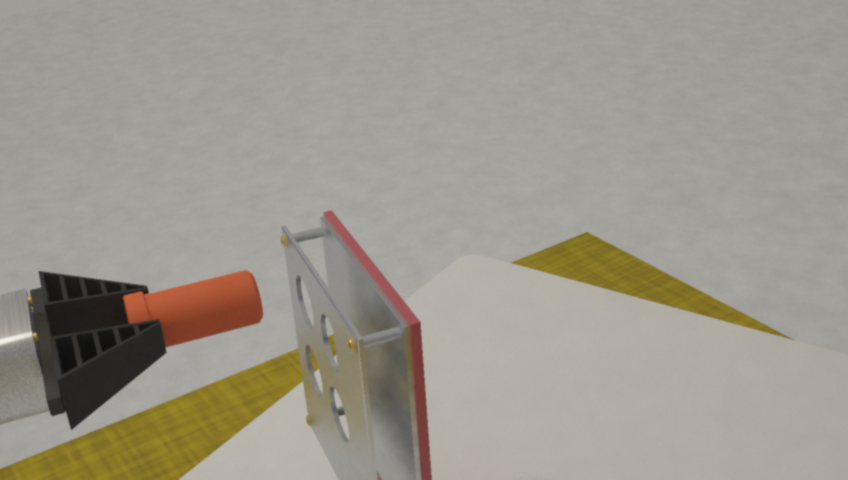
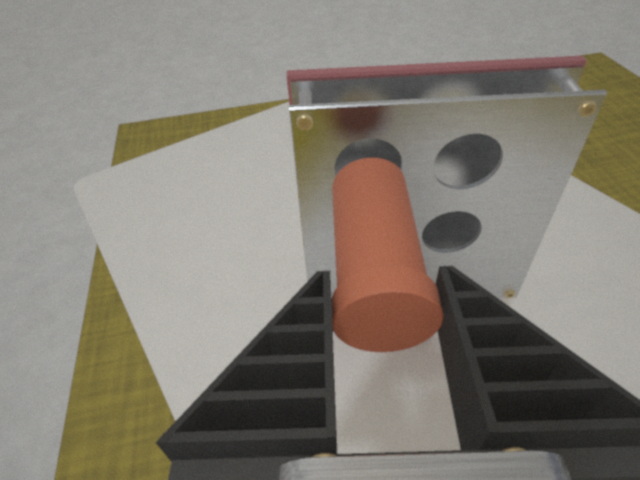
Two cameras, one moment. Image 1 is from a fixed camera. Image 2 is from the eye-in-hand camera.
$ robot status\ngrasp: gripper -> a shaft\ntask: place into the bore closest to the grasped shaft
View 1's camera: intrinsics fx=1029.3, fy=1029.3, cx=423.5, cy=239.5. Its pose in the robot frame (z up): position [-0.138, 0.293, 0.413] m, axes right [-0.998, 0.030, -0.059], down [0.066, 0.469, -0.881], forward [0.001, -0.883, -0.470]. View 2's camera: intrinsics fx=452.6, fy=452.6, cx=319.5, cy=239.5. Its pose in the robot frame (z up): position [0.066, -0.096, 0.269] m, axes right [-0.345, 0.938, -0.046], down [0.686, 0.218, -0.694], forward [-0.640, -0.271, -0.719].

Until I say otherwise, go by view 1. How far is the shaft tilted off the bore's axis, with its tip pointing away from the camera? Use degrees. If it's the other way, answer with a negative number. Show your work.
If it were straight, the shaft would be seen about 81° from end-on
It's seen about 81° from end-on
Its rear end leans 81 - 81 = 0°
=> 0
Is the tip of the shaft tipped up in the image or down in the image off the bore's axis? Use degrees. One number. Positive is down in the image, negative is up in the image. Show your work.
Tip at (256, 295)
30 mm back along its center line: (193, 311)
If it were straight, that would be at (193, 311)
The difference has a component of 0.0 px up in the image
At about 2.15 px/mm, that's 0.0 / 2.15 = 0.0 mm
Its rear end leans asin(0.0 / 30) = 0° that way
=> 0
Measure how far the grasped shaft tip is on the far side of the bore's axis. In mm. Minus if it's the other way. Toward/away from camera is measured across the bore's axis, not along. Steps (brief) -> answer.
View 1: tip at (256, 295), bore at (304, 302)
View 2: tip at (368, 184), bore at (368, 167)
Let g be the gap along the axis, d the offset away from view 1's camera, and s the offset downward in view 1
s ≈ -9.0 mm
In view 1 it looks 21.2 mm out along the axis: 0.98 g + 0.19 d = 21.2
In view 2 it looks -0.8 mm across the axis (right is positive): -0.92 d + 0.38 s = -0.8
Solving: g = 22.2 mm, d = -2.8 mm
=> -2.8
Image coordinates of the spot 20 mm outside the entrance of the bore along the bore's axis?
(264, 312)
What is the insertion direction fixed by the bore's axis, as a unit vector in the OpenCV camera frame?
[0.92, -0.23, 0.31]
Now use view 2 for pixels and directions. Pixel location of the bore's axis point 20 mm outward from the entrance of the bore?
(372, 199)
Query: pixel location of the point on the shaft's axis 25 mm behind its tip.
(375, 234)
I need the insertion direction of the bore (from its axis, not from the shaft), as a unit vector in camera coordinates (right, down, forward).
[-0.01, -0.72, 0.69]
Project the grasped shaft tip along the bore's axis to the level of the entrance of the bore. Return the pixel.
(363, 148)
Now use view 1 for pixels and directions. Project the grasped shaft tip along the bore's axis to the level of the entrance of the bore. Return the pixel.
(301, 284)
